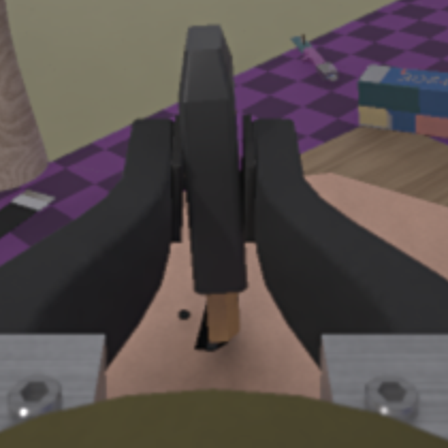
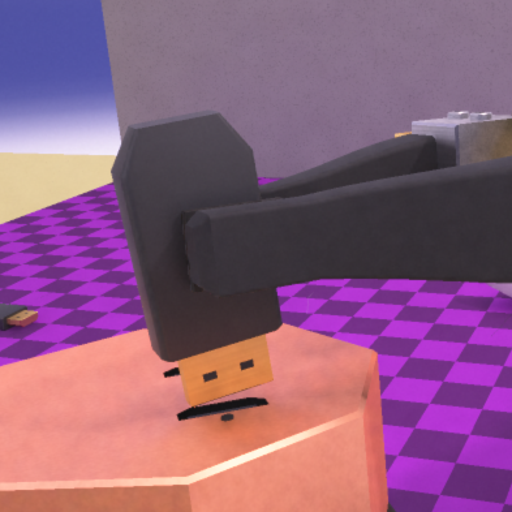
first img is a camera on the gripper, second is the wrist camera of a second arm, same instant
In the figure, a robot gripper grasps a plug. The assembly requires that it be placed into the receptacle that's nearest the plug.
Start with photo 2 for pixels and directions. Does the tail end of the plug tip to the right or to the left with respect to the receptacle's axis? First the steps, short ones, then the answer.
Tip at (228, 389)
30 mm back along its center line: (192, 211)
If it were straight, that would be at (206, 205)
The difference has a component of 14.1 px to the left
At about 6.74 px/mm, that's 14.1 / 6.74 = 2.1 mm
Its tail end leans asin(2.1 / 30) = 4° that way, so its tip points to the right
=> left

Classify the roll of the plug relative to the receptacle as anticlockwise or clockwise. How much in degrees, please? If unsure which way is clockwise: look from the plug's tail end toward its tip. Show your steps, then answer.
Across its tip, its midline runs from (187, 403) to (268, 376)
Matched to the receptacle, that would run from (185, 400) to (270, 379)
So it's rolled about 9° anticlockwise
=> anticlockwise, 9°

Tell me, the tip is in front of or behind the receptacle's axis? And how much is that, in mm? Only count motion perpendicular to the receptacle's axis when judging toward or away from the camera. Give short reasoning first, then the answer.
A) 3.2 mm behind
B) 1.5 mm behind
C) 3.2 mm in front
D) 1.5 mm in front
Photo 2: tip at (228, 389), receptacle at (222, 407)
Photo 1: tip at (224, 314), receptacle at (217, 319)
Let g be the gap along the axis, d the offset away from photo 2's camera, and s the offset to the right in photo 2
s ≈ 1.4 mm
In photo 2 it looks 2.7 mm out along the axis: 0.94 g + 0.35 d = 2.7
In photo 1 it looks 1.1 mm across the axis (right is positive): 0.96 d - 0.27 s = 1.1
Solving: g = 2.3 mm, d = 1.5 mm
=> B

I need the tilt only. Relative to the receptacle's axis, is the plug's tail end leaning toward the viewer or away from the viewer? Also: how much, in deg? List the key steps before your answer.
If it were straight, the plug would be seen about 70° from end-on
It's seen about 65° from end-on
Its tail end leans 70 - 65 = 5° toward the viewer, so its tip points away from the viewer
=> toward, 5°
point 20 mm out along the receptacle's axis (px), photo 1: (217, 204)
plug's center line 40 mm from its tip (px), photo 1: (205, 62)
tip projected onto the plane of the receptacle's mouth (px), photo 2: (230, 402)
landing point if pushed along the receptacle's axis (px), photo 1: (224, 327)

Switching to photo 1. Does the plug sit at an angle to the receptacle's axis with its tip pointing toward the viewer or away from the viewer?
toward

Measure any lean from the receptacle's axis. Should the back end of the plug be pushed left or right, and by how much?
Right, 4°
